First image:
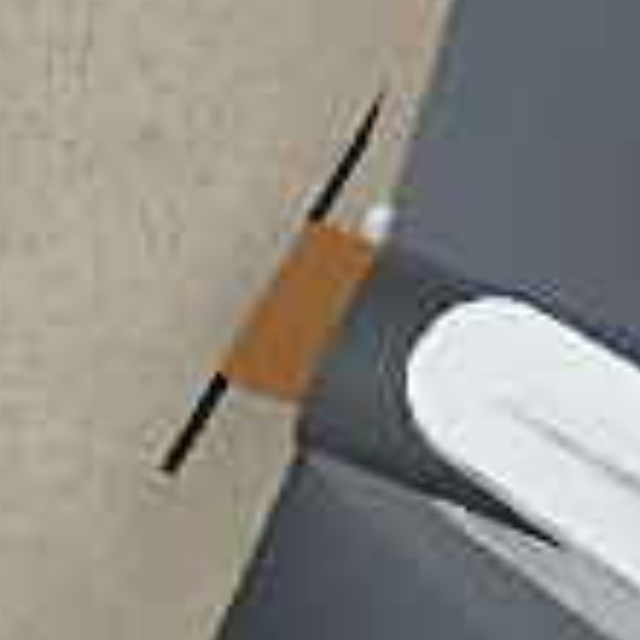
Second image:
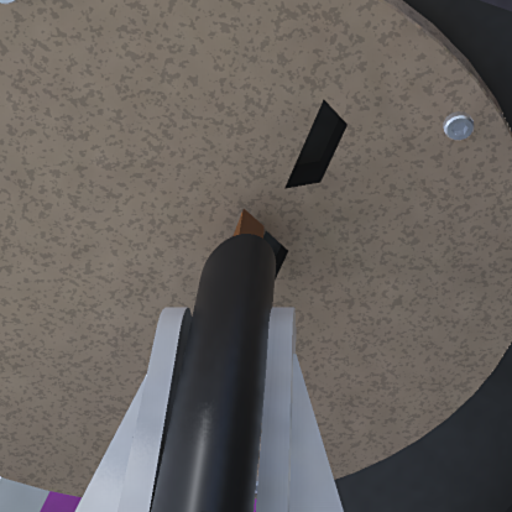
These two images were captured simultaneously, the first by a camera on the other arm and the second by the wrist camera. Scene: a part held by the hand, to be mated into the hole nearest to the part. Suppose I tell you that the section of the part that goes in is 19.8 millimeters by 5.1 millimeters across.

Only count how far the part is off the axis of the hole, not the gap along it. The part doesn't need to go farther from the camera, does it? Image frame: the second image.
Yes, it does.

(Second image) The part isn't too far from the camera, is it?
No, it isn't.

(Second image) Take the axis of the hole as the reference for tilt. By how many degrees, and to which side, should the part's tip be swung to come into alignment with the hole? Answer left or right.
2 degrees, left

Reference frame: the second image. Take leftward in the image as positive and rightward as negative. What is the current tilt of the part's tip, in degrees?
-2°

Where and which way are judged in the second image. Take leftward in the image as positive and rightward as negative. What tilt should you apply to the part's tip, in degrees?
2°

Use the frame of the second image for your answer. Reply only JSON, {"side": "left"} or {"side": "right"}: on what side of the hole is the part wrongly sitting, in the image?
{"side": "left"}
